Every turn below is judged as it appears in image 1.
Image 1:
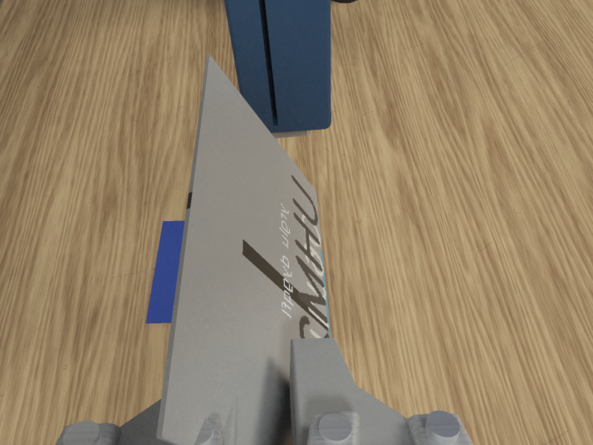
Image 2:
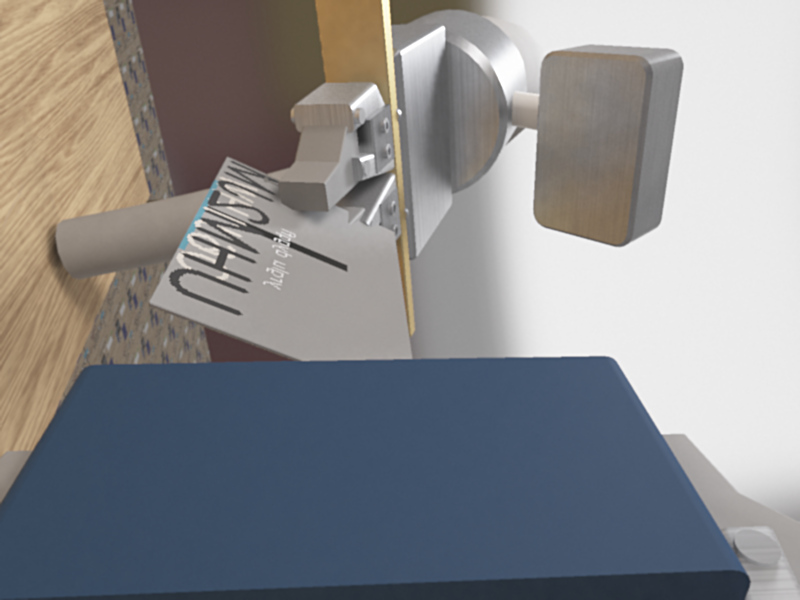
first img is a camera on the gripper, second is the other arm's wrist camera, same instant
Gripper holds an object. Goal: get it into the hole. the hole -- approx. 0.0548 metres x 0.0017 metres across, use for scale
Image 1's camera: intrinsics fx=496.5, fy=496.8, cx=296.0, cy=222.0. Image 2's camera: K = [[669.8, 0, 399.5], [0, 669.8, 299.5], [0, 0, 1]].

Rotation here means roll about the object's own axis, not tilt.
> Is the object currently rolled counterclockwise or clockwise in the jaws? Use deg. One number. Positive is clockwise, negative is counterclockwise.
-32
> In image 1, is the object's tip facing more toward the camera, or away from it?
Away
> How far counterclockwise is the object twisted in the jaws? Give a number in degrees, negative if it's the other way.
32
